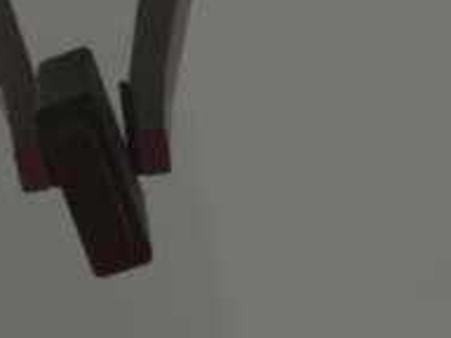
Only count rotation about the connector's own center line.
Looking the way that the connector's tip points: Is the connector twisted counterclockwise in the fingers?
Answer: No

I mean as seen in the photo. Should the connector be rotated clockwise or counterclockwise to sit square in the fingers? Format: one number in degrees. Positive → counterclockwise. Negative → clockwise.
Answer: -11
